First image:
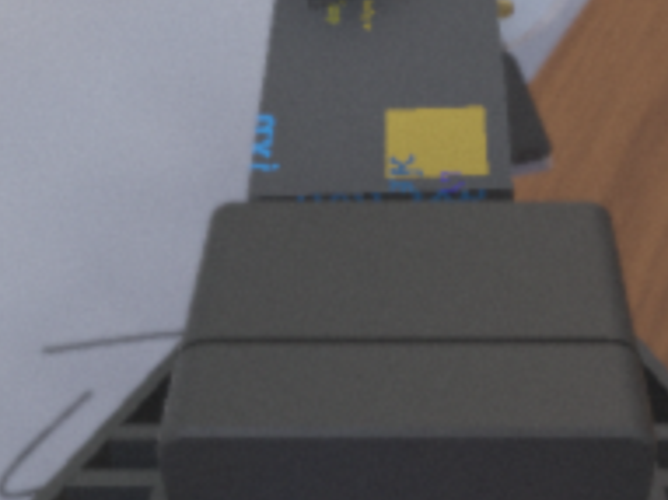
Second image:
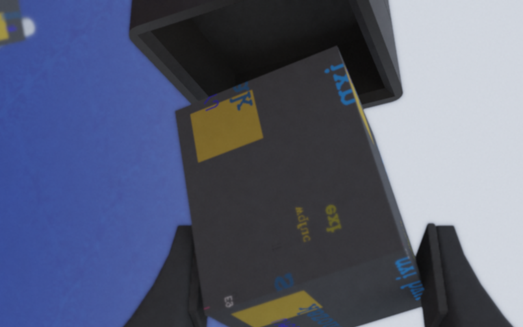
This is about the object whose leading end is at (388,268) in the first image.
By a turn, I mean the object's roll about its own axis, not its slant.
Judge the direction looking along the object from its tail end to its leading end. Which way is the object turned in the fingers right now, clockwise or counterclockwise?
Counterclockwise

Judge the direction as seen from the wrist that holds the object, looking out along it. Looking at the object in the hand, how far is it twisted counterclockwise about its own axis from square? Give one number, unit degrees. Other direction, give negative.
19

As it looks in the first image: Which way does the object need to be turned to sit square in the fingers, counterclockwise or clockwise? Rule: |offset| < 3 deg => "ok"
Counterclockwise

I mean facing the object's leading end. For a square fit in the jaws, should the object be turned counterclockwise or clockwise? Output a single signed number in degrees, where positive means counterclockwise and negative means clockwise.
19
